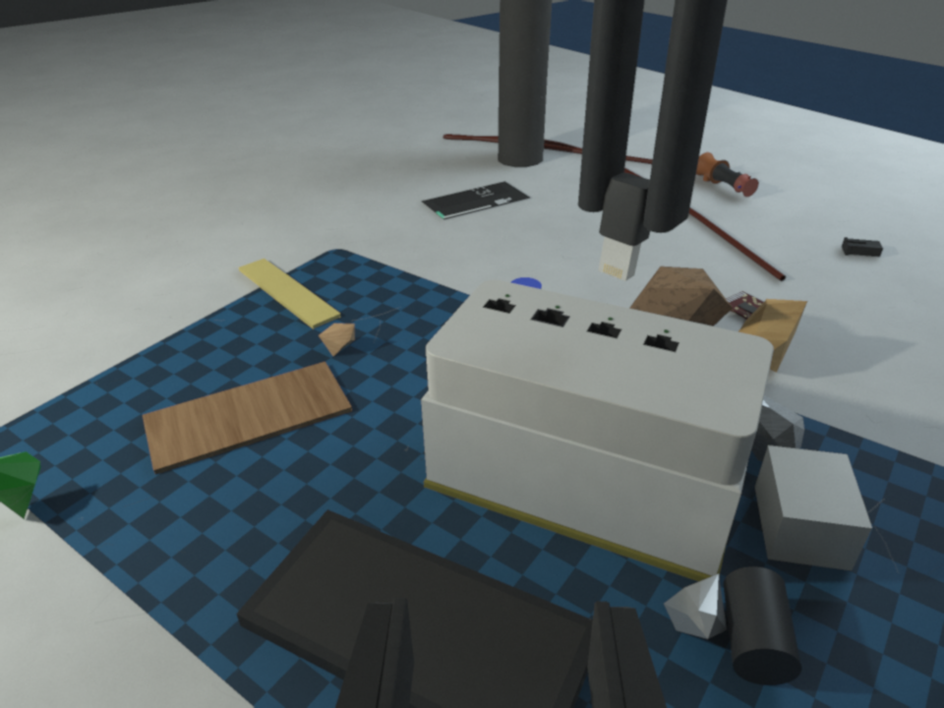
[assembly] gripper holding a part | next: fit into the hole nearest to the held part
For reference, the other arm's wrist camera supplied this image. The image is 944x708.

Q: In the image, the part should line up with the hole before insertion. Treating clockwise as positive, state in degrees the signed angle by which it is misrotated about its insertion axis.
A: +15°
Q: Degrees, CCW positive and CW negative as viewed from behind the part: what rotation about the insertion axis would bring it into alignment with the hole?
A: 15°
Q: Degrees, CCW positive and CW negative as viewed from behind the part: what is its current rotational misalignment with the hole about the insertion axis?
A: -15°
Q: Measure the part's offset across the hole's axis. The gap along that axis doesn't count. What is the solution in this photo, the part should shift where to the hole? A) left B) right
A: A
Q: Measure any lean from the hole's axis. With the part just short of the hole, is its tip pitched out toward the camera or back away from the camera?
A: Out toward the camera
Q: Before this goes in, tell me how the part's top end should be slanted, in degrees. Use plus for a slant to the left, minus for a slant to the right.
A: +4°
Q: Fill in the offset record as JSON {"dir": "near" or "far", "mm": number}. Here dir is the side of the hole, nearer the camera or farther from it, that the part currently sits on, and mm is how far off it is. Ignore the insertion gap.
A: {"dir": "far", "mm": 5}
